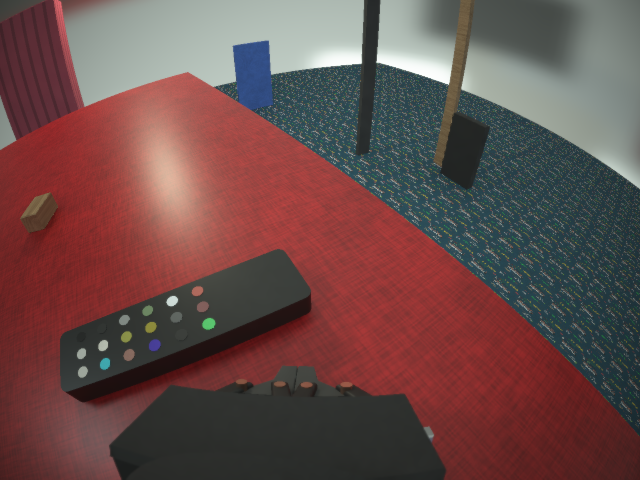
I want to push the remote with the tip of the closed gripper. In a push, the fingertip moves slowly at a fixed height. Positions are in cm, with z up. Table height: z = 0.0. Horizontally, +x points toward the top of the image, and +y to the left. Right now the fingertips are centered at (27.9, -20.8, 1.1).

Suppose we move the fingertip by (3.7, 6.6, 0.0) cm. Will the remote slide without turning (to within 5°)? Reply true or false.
false

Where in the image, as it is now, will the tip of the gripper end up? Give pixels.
(186, 308)

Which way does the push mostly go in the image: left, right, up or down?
left

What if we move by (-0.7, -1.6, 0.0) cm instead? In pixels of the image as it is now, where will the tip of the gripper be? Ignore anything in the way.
(333, 393)

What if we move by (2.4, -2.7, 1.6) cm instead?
(356, 319)

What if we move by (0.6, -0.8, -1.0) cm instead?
(315, 374)

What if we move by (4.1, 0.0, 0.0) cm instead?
(301, 307)

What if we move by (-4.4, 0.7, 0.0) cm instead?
(279, 470)
